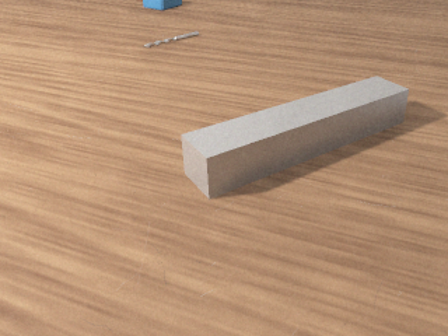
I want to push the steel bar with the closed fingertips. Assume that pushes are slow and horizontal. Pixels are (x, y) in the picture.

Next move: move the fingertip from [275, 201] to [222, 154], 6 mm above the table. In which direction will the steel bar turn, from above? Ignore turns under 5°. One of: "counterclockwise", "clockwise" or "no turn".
clockwise
